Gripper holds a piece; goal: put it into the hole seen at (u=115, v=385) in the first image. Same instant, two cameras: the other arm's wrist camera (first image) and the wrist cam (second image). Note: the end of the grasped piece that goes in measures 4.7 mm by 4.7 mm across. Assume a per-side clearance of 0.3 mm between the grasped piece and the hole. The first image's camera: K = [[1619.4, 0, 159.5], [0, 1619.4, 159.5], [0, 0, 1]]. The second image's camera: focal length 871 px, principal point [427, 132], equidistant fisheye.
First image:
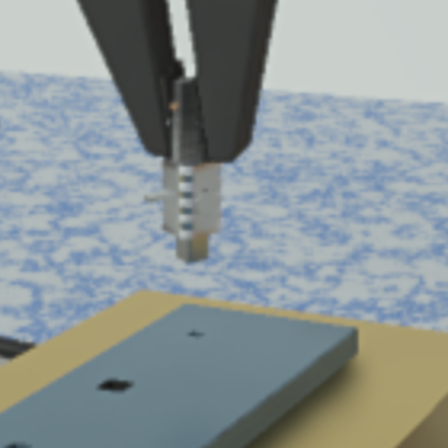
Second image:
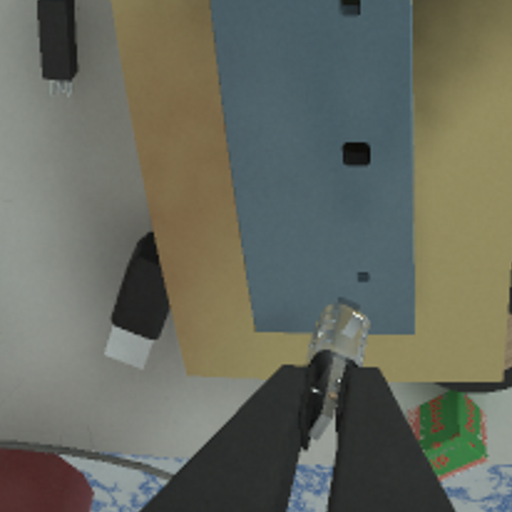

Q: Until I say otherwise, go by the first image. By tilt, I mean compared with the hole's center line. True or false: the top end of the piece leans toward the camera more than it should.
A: True
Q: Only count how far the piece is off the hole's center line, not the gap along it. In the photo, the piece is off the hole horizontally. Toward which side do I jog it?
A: The left side
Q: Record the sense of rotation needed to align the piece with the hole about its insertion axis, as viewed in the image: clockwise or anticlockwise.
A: anticlockwise
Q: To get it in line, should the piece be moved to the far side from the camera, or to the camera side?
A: To the camera side, 21.2 mm.
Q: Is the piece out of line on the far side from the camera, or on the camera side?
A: On the far side from the camera, 21.2 mm.
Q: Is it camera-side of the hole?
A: No.
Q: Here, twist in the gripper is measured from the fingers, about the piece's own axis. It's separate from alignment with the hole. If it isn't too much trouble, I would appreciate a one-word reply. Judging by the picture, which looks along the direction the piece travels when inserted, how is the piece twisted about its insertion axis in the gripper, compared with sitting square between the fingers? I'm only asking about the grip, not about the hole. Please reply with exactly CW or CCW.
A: CW
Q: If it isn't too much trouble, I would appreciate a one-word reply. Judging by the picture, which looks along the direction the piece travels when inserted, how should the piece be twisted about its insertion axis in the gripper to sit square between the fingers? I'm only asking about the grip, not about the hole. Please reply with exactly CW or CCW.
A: CCW
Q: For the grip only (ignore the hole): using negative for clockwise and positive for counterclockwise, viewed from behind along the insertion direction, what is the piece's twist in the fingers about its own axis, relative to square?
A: -28°
